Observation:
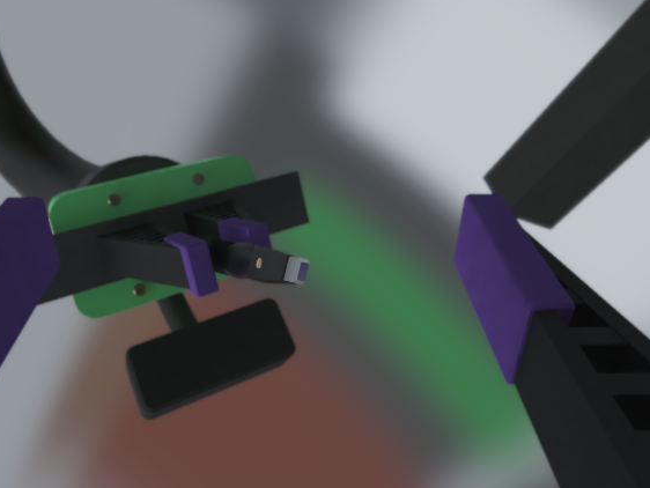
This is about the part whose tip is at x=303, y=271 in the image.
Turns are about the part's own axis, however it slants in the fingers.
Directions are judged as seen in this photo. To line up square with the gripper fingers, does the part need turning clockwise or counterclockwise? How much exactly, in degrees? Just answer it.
31° counterclockwise
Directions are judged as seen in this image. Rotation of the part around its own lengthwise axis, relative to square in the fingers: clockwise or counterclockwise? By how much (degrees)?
31° clockwise
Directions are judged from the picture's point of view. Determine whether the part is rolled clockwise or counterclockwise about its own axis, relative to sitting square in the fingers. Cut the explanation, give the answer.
clockwise
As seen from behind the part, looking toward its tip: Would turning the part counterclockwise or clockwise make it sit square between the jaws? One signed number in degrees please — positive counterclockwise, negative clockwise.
-31
